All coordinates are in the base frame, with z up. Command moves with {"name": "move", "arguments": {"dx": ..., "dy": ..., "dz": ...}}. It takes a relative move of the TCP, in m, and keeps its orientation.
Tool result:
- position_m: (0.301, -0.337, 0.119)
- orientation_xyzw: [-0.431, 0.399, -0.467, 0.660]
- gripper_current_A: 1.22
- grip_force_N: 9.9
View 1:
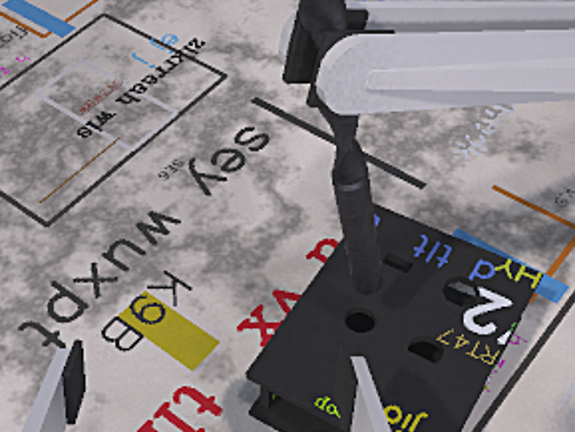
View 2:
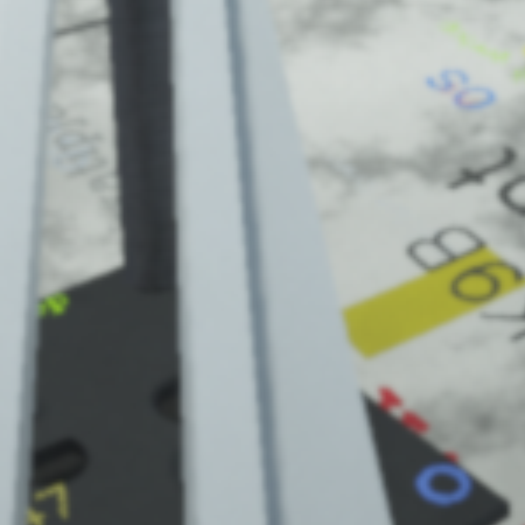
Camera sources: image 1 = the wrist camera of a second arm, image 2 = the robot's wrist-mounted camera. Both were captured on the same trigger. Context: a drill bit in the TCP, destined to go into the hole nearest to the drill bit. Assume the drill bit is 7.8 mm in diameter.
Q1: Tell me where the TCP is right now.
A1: (0.301, -0.337, 0.119)
